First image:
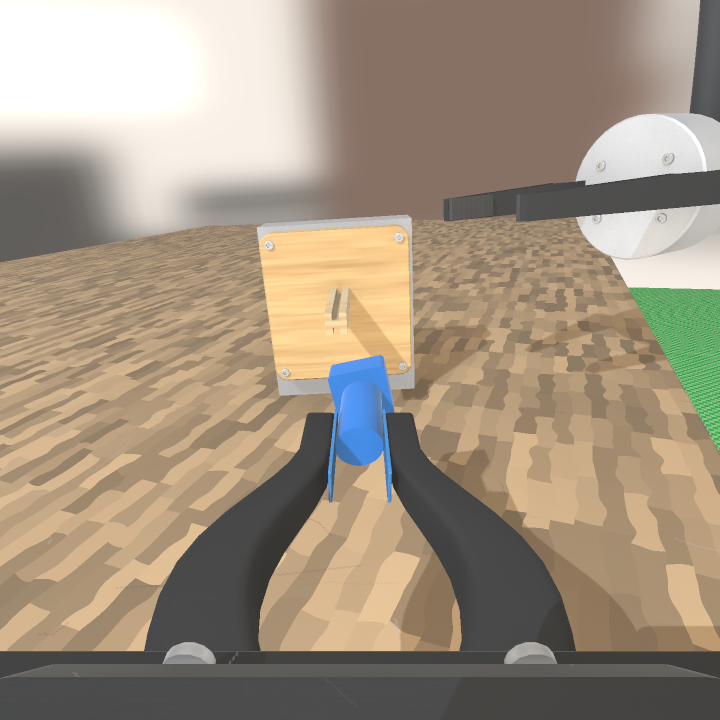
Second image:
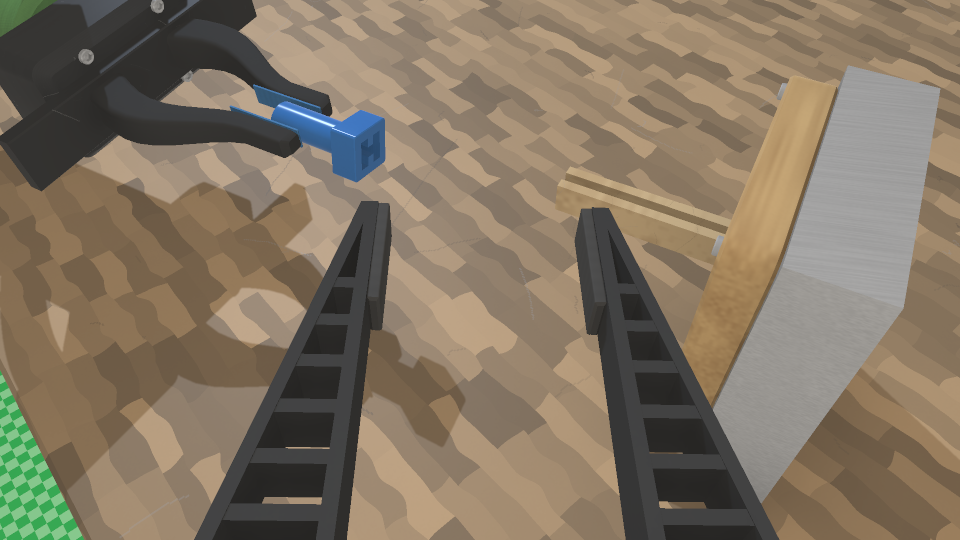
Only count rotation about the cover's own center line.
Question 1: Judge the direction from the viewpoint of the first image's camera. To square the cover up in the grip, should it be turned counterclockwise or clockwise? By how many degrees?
Clockwise, 13°

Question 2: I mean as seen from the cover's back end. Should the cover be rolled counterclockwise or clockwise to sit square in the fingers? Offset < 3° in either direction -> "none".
Clockwise

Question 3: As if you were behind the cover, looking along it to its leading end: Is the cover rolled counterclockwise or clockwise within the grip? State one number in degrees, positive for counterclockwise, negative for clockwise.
13

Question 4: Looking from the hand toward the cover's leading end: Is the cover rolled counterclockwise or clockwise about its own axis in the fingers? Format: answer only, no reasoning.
Counterclockwise
